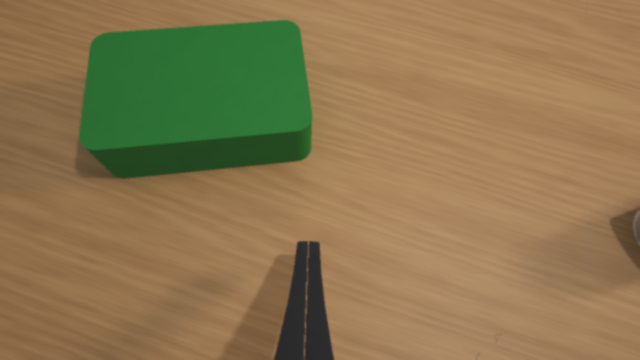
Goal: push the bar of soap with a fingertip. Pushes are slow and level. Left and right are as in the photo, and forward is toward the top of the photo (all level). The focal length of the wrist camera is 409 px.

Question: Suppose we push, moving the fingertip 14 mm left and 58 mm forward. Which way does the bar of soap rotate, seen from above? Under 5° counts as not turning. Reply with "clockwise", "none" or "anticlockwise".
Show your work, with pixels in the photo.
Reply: The push goes from (308, 247) to (274, 105).
In the photo, it goes mostly up.
The center of mass is at (205, 98). Projected to the push's height, it's at (203, 94).
The push's line passes right of the center of mass.
Pushing up, right of the center of mass, turns it counterclockwise.
Answer: anticlockwise
